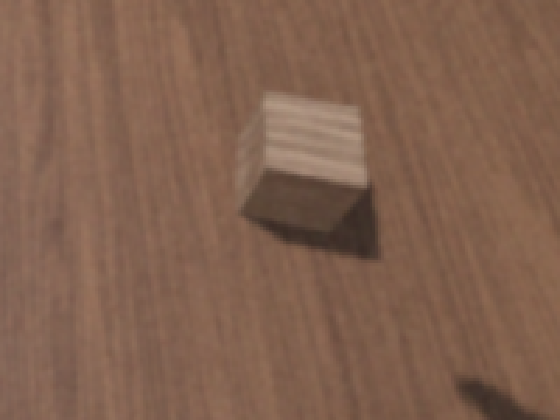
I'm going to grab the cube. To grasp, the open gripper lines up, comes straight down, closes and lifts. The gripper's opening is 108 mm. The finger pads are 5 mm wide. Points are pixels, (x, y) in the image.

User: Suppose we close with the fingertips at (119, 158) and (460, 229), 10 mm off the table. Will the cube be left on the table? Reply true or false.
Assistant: false
